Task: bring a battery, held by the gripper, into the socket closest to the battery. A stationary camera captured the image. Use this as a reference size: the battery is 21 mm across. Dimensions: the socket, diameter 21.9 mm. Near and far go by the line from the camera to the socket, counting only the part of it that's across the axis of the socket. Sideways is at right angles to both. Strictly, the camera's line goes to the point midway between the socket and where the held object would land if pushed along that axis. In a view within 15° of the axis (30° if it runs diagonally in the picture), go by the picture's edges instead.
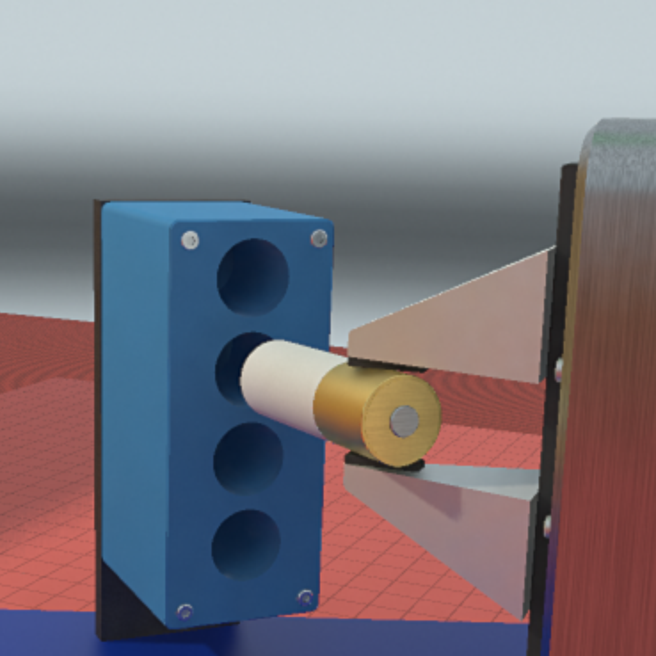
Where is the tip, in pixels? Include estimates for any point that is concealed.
(276, 378)
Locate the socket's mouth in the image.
(250, 370)
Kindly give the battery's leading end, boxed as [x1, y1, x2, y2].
[240, 340, 310, 416]
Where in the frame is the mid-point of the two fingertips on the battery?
(348, 408)
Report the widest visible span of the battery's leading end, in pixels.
78
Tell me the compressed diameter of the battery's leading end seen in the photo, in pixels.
69
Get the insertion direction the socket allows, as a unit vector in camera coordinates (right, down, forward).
[-0.39, -0.25, 0.89]
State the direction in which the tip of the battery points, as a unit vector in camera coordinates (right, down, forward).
[-0.40, -0.20, 0.90]
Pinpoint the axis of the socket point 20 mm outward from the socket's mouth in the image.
(279, 383)
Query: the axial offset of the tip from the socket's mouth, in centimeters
1.65
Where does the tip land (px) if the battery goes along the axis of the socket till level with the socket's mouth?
(252, 367)
